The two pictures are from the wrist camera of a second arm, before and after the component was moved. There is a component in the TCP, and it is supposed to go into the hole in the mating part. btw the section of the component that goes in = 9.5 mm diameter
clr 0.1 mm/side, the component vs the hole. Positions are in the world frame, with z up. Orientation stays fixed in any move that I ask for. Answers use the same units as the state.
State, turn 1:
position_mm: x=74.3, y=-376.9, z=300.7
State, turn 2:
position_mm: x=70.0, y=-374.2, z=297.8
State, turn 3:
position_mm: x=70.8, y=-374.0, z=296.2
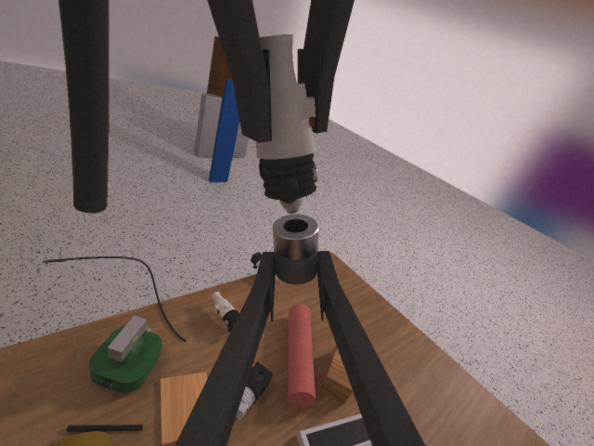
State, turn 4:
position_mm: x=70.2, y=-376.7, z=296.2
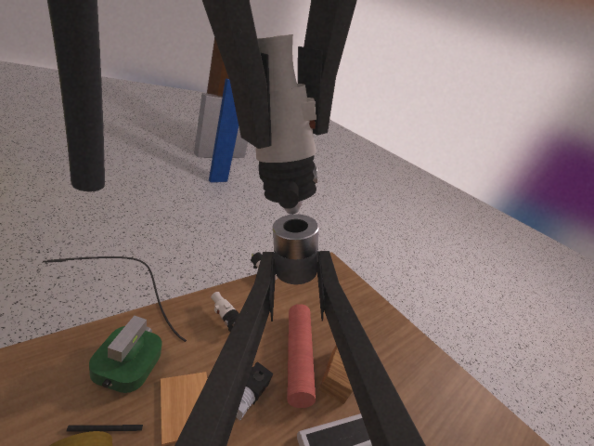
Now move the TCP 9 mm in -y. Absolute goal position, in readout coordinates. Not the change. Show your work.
Now at x=70.2, y=-376.7, z=296.2
Move by x=0.0, y=-9.0, z=0.0
x: 70.2 + 0.0 = 70.2
y: -376.7 - 9.0 = -385.7
z: 296.2 + 0.0 = 296.2
So: x=70.2, y=-385.7, z=296.2
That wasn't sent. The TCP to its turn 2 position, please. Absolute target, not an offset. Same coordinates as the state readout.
x=70.0, y=-374.2, z=297.8
